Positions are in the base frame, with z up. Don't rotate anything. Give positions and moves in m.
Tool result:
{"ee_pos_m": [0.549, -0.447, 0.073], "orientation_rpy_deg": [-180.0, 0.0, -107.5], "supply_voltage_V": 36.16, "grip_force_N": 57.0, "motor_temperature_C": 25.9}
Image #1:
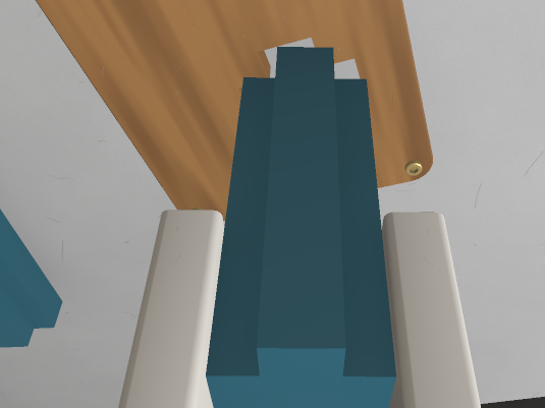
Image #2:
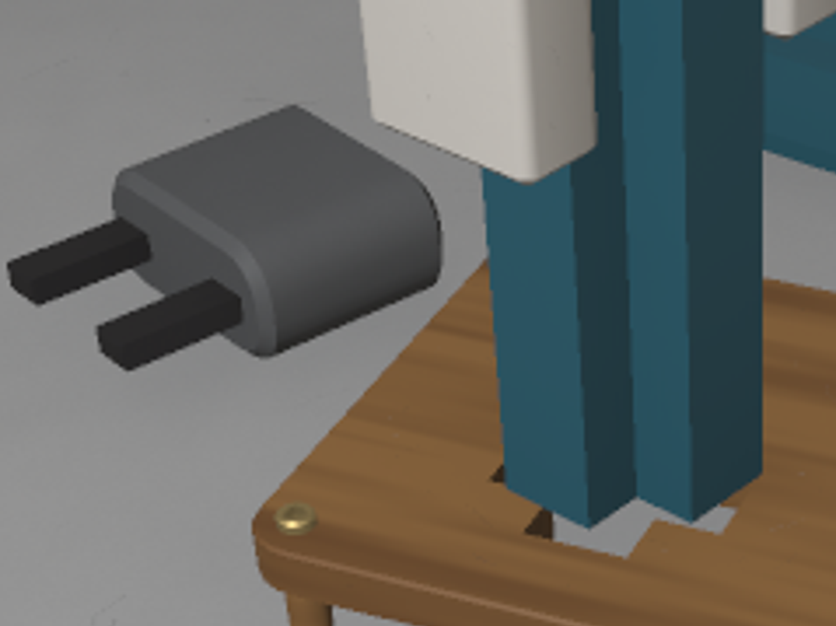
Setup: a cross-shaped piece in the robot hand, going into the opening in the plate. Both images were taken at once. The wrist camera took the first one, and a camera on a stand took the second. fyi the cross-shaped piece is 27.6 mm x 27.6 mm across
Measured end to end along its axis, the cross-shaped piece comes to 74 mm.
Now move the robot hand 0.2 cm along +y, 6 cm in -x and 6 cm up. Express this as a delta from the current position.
[-0.060, 0.002, 0.060]
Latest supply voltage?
36.16 V
